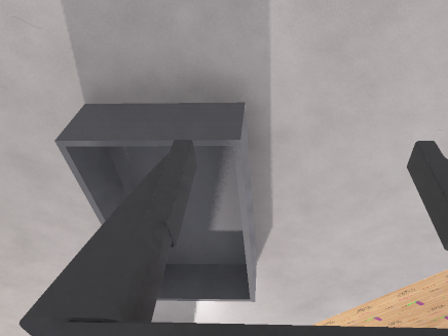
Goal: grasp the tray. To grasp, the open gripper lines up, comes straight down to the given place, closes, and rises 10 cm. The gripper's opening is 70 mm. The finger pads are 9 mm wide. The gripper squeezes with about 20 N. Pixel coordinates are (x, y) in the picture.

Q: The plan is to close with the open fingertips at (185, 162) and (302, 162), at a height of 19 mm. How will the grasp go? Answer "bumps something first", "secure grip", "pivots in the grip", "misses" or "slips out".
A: secure grip
